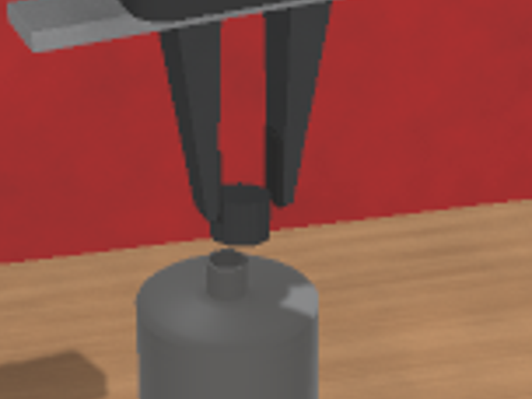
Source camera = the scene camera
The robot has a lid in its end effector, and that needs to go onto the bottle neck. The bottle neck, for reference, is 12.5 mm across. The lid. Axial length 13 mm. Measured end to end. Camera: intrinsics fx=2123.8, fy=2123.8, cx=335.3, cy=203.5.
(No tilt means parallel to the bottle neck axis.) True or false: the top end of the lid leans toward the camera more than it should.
False
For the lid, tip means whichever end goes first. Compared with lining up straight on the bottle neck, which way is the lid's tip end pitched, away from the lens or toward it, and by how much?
Toward the lens, 9°
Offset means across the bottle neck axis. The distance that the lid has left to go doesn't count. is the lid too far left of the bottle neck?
no
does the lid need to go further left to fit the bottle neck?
yes
